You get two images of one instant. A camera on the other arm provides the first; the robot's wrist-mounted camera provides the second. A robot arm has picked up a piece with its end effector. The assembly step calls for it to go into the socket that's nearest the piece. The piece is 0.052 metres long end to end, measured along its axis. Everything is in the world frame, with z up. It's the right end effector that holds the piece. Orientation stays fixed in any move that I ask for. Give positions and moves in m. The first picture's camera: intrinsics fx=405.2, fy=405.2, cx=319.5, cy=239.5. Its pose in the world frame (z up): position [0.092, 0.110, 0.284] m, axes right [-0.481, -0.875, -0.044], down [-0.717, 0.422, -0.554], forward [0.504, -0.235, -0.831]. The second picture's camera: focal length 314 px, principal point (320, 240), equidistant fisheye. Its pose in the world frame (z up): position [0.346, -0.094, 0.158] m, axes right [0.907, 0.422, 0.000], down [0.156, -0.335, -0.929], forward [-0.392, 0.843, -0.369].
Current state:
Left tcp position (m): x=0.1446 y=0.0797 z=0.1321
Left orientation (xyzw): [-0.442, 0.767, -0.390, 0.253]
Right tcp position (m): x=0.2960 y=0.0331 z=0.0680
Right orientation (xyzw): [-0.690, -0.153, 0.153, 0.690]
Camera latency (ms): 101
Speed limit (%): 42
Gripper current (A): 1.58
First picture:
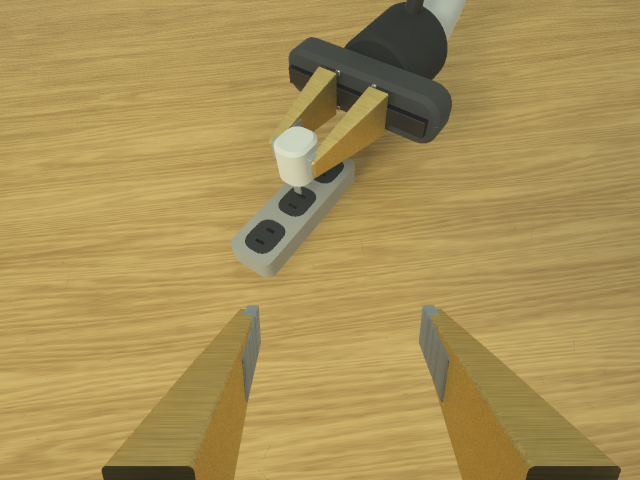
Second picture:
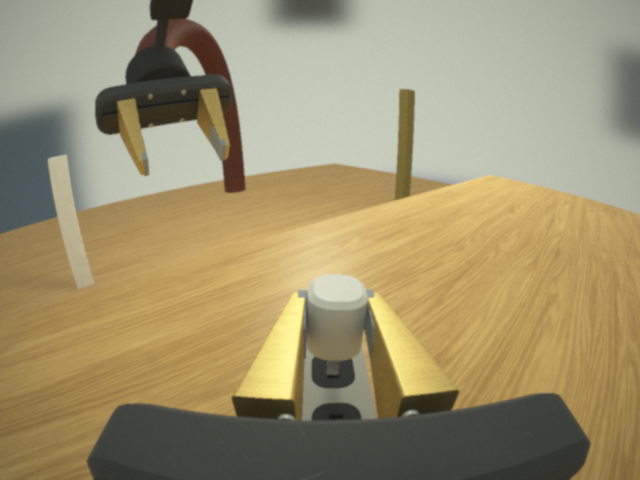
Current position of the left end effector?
x=0.1446 y=0.0797 z=0.1321
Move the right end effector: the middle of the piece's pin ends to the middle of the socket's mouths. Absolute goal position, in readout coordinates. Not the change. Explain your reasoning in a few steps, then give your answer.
Now at x=0.2960 y=0.0331 z=0.0680
Move by x=-0.0023 y=0.0074 z=-0.0100
x: 0.2960 - 0.0023 = 0.2937
y: 0.0331 + 0.0074 = 0.0405
z: 0.0680 - 0.0100 = 0.0580
Answer: x=0.2937 y=0.0405 z=0.0580
